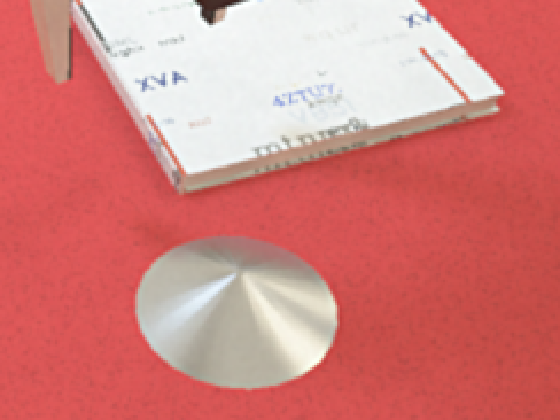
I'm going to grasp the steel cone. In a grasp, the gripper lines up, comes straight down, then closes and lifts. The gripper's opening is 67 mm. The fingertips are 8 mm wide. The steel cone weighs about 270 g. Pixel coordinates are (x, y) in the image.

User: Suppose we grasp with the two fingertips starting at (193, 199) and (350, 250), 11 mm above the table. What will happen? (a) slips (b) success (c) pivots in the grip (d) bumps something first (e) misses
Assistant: e
